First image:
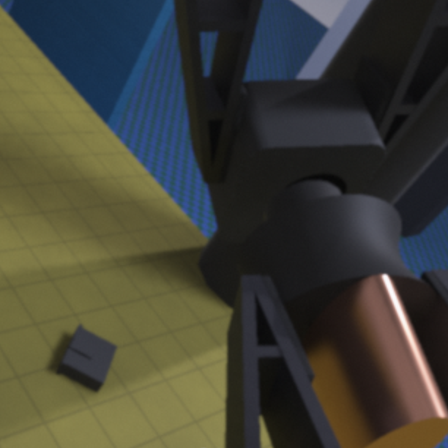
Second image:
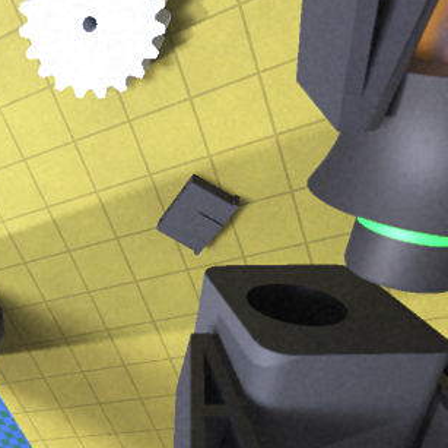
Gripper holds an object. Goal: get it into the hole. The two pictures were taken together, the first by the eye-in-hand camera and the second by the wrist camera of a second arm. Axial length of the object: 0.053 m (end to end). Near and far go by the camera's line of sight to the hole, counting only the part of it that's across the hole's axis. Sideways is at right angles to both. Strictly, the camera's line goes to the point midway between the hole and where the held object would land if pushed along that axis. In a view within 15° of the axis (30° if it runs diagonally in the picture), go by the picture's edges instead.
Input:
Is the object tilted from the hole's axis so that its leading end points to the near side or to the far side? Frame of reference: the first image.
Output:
far side

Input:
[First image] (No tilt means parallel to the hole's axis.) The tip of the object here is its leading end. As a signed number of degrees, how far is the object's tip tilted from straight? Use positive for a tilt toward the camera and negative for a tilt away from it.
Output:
-2°

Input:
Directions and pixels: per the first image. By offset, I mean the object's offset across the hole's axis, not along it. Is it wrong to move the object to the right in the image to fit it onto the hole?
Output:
No

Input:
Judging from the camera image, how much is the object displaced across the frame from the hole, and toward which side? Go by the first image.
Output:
2.2 mm toward the left

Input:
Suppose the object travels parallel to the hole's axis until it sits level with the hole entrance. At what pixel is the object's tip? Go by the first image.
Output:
(288, 167)

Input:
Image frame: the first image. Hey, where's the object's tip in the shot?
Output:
(301, 205)

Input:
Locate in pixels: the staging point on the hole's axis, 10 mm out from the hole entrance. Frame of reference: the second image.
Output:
(309, 248)

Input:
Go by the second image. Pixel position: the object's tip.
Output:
(399, 270)

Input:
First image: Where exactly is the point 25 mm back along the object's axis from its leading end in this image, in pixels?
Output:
(337, 307)

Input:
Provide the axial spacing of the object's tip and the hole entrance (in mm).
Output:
10.7

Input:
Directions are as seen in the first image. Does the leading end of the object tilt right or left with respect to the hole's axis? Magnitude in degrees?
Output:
1° left

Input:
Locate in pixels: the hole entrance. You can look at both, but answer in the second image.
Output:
(295, 303)

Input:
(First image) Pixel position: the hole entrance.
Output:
(309, 197)

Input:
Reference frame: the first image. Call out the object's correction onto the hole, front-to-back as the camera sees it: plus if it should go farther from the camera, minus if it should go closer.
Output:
+13.2 mm

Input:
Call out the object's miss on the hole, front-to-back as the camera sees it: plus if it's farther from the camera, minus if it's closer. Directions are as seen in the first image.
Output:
-13.2 mm

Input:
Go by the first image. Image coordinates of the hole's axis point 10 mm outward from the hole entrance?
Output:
(322, 232)

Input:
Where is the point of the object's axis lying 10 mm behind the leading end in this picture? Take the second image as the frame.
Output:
(424, 205)

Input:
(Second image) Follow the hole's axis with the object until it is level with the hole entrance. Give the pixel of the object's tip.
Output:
(378, 333)
